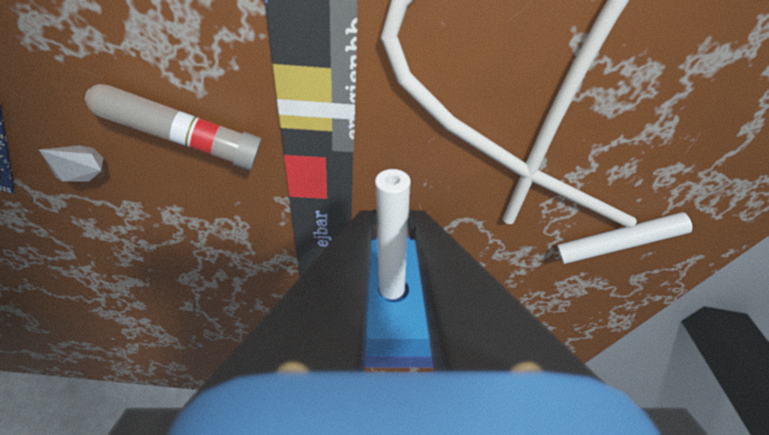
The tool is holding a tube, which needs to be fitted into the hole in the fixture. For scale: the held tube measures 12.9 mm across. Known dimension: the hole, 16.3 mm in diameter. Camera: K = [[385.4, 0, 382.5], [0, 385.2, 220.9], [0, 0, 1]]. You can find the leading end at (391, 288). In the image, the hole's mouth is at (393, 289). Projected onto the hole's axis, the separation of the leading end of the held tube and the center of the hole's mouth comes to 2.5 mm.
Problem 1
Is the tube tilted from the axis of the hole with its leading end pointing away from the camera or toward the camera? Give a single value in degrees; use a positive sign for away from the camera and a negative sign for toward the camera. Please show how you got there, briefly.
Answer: Leading end at (391, 288)
50 mm back along its center line: (392, 221)
If it were straight, that would be at (393, 218)
The difference has a component of 2.3 px toward the camera
At about 1.68 px/mm, that's 2.3 / 1.68 = 1.4 mm
Its tail end leans asin(1.4 / 50) = 2° that way, so its leading end points away from the camera
Final answer: 2
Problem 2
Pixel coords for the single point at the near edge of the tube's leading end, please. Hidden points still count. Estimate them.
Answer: (391, 298)
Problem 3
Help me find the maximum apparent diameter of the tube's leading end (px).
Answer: 25
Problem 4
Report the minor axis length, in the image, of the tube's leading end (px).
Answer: 21
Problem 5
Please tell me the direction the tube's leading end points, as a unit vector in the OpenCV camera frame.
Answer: [0.01, 0.69, 0.73]
